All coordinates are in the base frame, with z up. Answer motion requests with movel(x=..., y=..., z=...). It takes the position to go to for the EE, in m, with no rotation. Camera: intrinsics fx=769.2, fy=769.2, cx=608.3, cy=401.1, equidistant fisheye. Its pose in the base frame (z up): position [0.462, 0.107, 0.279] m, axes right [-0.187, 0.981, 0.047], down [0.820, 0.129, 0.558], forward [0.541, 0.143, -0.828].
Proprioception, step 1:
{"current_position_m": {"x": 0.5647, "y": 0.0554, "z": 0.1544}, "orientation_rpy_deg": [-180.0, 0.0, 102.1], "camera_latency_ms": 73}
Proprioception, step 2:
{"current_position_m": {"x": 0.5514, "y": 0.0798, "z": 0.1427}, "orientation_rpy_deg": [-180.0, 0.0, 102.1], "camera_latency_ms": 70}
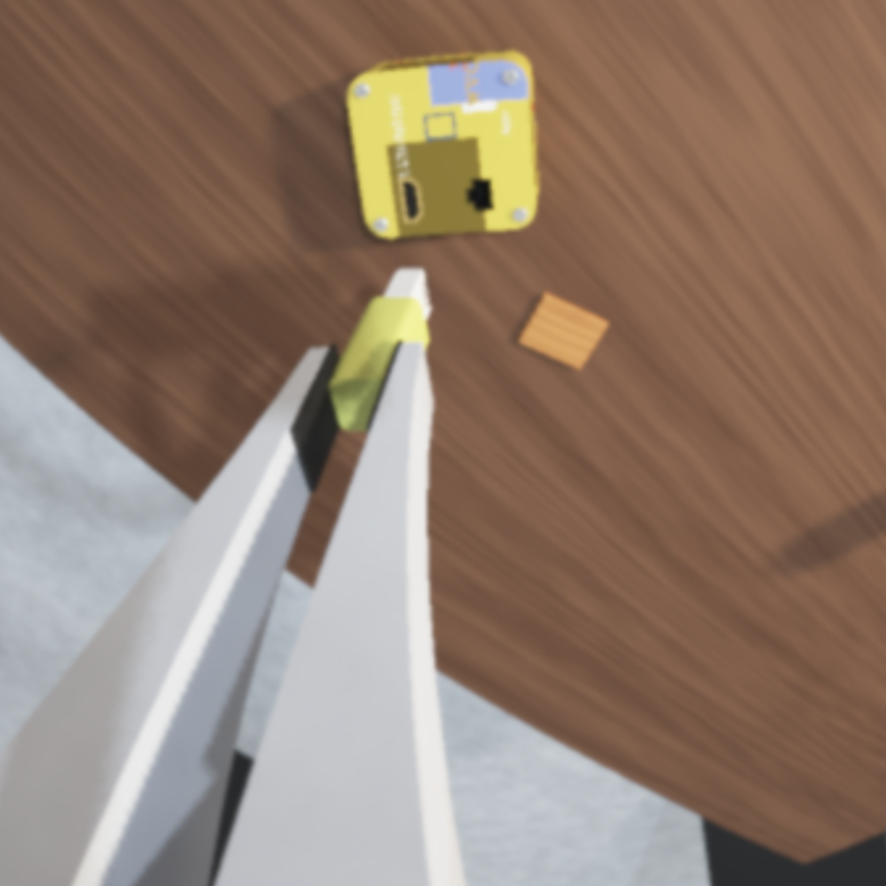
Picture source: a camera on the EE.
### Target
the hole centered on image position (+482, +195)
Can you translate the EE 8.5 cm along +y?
movel(x=0.5514, y=0.1648, z=0.1427)

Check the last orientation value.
[-180.0, 0.0, 102.1]

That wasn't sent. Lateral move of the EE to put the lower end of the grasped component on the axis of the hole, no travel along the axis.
movel(x=0.5527, y=0.0893, z=0.1427)
